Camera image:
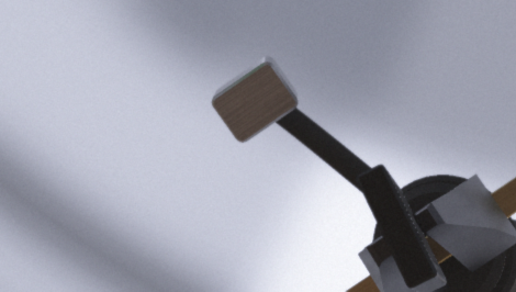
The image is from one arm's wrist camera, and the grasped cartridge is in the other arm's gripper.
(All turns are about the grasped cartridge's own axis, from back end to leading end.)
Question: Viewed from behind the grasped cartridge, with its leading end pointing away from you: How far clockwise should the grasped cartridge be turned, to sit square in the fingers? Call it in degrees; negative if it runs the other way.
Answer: 7
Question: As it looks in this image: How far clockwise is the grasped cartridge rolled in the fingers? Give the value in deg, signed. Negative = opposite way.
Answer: 7
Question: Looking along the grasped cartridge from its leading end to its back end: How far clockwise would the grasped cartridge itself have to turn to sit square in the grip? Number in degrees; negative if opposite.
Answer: -7
